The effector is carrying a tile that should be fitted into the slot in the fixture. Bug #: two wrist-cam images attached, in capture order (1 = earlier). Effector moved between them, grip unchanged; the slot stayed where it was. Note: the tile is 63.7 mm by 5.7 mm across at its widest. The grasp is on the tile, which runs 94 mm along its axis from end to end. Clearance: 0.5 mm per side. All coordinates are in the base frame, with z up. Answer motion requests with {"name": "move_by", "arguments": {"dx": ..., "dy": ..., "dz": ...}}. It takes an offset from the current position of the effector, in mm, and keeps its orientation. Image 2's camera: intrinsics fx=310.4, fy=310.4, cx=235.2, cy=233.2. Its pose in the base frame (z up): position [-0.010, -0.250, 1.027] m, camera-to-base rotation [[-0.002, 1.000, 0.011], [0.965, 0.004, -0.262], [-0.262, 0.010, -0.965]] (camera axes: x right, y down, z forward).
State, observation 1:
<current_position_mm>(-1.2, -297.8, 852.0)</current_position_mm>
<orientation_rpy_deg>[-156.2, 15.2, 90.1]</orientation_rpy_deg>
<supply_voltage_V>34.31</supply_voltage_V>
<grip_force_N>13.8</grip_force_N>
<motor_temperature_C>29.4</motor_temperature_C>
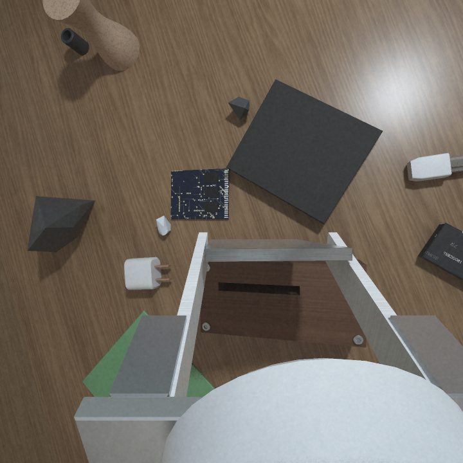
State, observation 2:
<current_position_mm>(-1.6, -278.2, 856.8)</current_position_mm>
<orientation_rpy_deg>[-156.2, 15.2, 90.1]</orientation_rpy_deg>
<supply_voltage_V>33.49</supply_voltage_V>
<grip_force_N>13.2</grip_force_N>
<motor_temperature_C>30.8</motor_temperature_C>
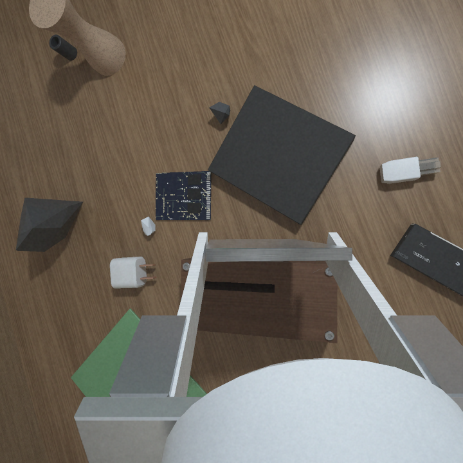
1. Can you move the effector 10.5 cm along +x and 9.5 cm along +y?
{"name": "move_by", "arguments": {"dx": 105.0, "dy": 95.0, "dz": 0.0}}
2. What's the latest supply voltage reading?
33.49 V
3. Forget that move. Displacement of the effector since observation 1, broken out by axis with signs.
(-0.4, 19.6, 4.8)
